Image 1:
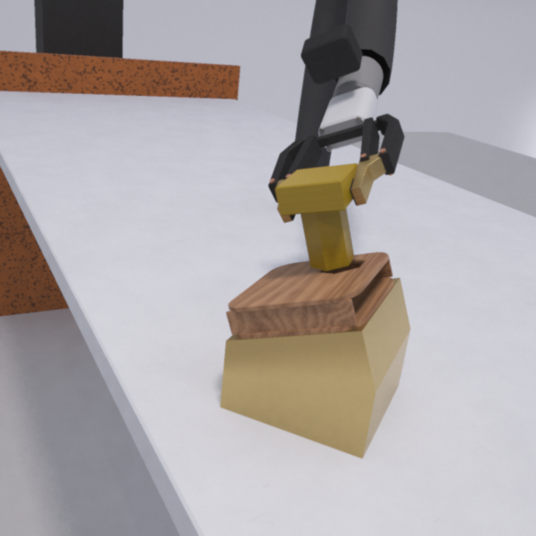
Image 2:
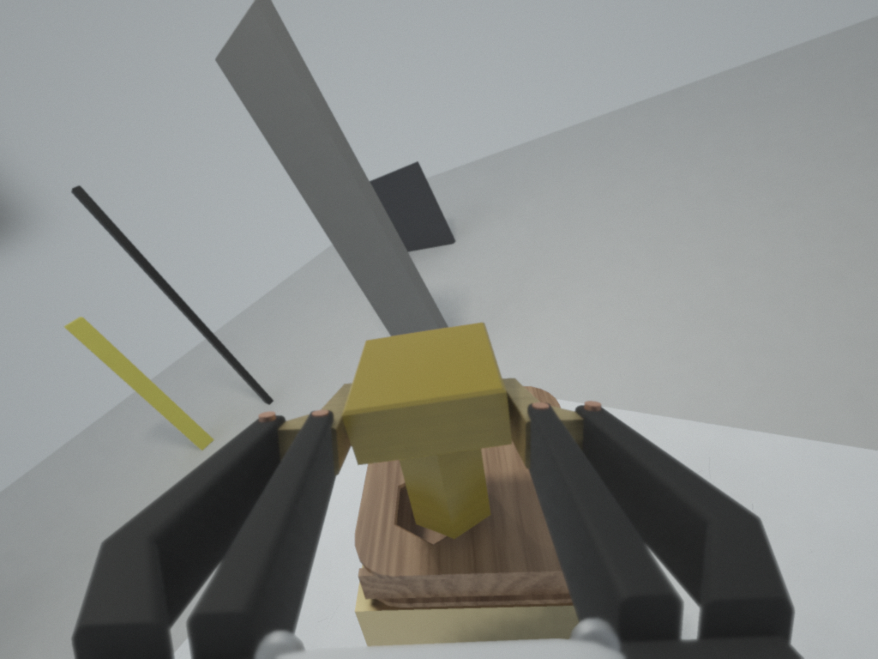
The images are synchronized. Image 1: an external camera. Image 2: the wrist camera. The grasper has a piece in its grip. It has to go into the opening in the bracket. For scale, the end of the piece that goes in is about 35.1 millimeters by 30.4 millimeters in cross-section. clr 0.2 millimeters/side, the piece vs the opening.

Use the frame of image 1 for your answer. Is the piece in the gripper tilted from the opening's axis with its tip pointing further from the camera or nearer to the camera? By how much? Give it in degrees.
7 degrees further

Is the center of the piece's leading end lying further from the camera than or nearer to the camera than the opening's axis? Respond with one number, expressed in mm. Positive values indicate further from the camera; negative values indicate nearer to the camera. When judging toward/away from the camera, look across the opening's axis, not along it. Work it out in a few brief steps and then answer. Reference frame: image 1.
Image 1: tip at [332, 262], opening at [342, 266]
Image 2: tip at [452, 501], opening at [433, 503]
Let g be the gap along the axis, d the offset away from image 1's camera, and s the offset to the right in image 1
s ≈ -6.8 mm
In image 1 it looks 4.8 mm out along the axis: 0.97 g + 0.25 d = 4.8
In image 2 it looks -0.5 mm out along the axis: 0.59 g - 0.78 d - 0.21 s = -0.5
Solving: g = 3.6 mm, d = 5.2 mm
So: 5.2

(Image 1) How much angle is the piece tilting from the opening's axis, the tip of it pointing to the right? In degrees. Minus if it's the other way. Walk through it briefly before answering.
Tip at [332, 262]
50 mm back along its center line: [321, 200]
If it were straight, that would be at [318, 199]
The difference has a component of 3.1 px to the right
At about 1.34 px/mm, that's 3.1 / 1.34 = 2.3 mm
Its back end leans asin(2.3 / 50) = 3° that way, so its tip points to the left
So: -3

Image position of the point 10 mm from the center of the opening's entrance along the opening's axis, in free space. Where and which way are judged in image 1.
[339, 253]

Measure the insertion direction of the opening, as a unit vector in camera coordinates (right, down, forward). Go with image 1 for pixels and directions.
[0.24, 0.94, 0.22]

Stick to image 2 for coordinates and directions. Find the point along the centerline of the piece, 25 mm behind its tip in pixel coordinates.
[443, 456]

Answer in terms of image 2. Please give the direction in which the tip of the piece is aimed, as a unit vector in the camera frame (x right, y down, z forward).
[0.16, 0.89, 0.42]

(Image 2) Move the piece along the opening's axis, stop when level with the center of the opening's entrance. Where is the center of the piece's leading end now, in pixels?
[452, 507]

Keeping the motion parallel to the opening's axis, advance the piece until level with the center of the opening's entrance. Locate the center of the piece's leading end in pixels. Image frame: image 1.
[333, 266]

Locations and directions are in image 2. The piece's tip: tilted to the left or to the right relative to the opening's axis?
right

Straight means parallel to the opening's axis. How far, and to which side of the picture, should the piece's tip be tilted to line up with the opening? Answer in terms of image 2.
5° to the left
